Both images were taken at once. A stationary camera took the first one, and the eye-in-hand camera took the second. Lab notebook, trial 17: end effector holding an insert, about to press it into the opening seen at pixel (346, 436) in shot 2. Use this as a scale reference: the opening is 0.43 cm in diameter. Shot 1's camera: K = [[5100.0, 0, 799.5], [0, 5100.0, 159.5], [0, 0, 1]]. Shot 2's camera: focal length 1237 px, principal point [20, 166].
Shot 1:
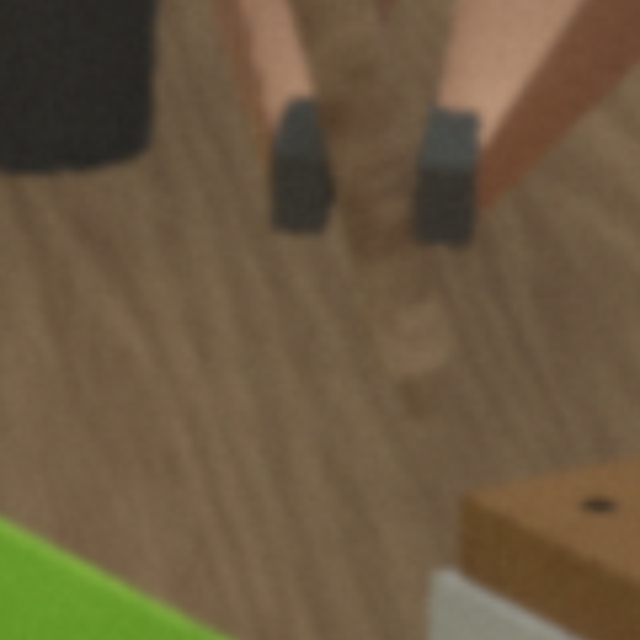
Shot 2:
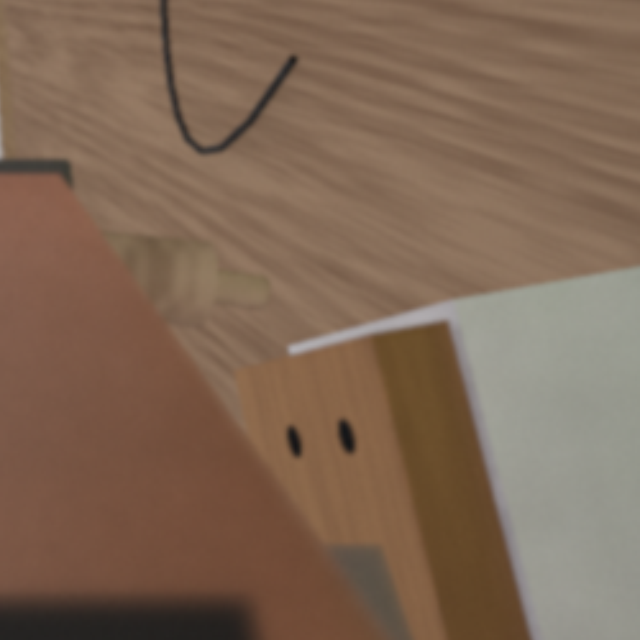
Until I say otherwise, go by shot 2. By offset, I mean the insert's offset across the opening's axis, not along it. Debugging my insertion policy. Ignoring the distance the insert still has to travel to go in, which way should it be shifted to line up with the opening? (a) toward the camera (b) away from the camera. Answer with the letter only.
b
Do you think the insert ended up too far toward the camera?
Yes
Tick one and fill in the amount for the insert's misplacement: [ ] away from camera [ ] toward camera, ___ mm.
Toward camera, 10 mm
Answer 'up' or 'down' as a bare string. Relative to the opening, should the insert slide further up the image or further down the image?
down
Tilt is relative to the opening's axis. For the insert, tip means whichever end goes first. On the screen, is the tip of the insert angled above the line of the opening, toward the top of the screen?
No
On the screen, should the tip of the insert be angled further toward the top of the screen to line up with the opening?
Yes
